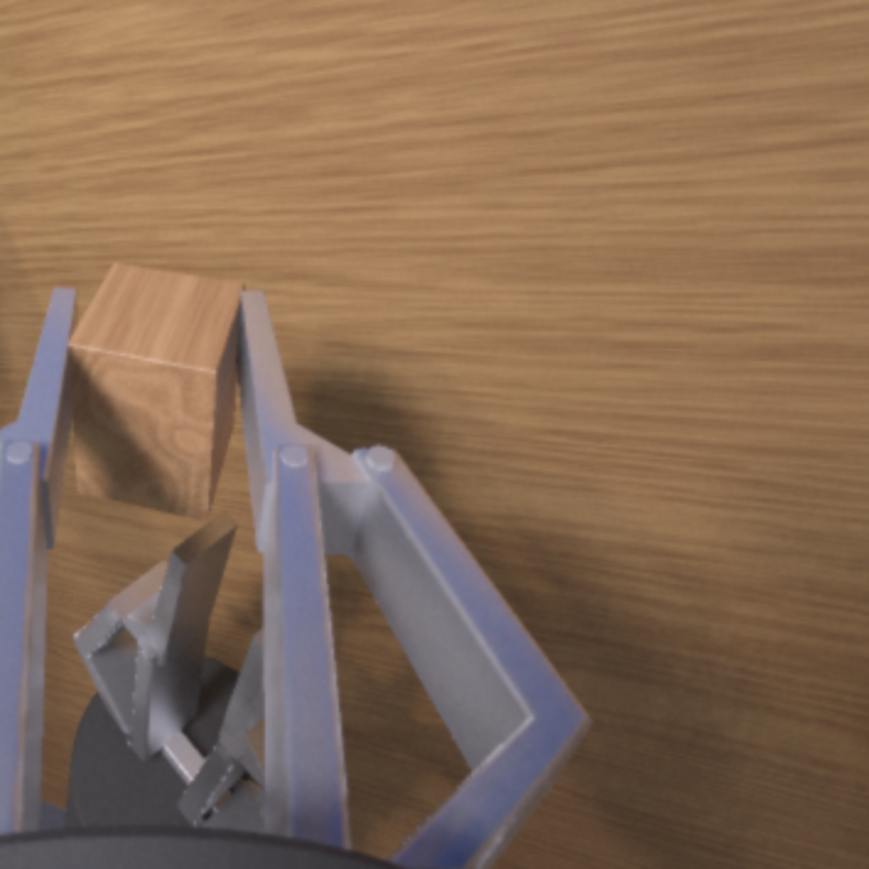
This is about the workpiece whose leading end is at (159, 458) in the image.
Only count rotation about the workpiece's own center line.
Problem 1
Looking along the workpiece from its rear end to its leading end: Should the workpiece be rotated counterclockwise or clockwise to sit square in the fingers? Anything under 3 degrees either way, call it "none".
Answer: Counterclockwise
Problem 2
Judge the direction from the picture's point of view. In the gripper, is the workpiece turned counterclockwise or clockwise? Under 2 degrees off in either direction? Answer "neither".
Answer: Clockwise
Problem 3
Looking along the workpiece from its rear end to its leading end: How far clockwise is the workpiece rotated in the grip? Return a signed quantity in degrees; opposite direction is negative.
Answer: 15
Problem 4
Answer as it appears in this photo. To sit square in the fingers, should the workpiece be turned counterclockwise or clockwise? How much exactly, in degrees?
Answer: 15 degrees counterclockwise
